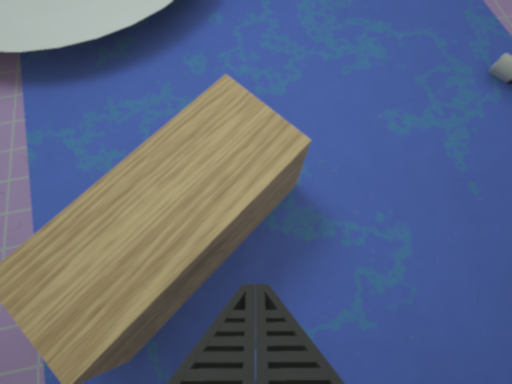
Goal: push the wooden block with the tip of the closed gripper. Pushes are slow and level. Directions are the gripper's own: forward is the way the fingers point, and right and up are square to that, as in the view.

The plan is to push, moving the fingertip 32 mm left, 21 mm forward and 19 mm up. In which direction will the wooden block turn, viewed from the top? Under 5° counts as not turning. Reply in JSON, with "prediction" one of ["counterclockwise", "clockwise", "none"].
{"prediction": "none"}

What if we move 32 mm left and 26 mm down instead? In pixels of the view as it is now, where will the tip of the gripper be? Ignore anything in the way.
(178, 343)

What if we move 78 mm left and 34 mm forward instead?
(90, 243)

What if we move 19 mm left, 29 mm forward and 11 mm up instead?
(211, 230)
